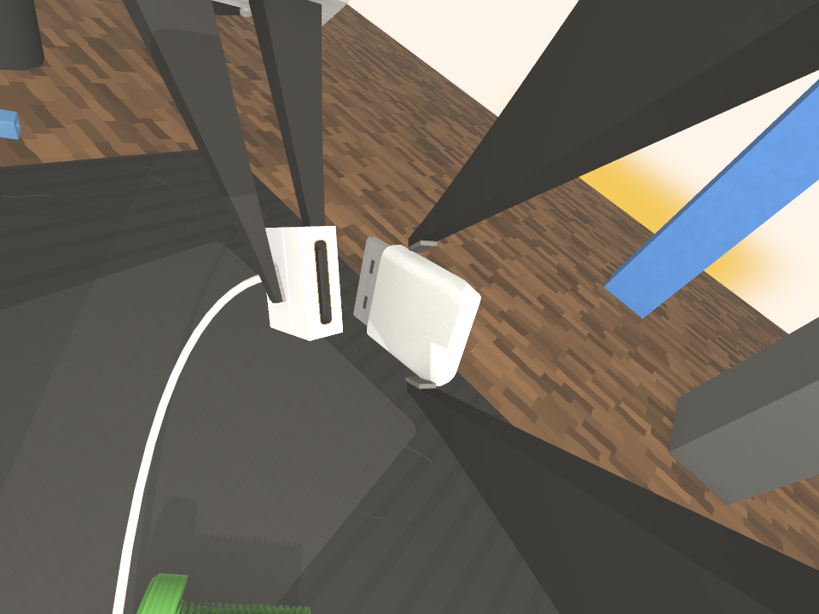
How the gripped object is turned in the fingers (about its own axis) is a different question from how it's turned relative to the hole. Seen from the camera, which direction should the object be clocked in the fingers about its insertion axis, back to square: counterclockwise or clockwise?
clockwise

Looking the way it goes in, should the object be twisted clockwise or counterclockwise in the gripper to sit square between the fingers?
It should be twisted clockwise in the gripper.

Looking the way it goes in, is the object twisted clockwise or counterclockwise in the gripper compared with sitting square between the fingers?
It's twisted counterclockwise in the gripper.

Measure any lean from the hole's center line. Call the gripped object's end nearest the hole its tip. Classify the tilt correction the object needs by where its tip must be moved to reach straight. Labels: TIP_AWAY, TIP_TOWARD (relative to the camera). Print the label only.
TIP_AWAY

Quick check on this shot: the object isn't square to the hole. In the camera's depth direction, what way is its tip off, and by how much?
Toward the camera, 5°

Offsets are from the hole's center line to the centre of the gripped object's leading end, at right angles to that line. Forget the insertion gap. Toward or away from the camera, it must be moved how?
Toward the camera

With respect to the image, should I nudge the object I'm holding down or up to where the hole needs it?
down

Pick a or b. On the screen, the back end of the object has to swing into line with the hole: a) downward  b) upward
b
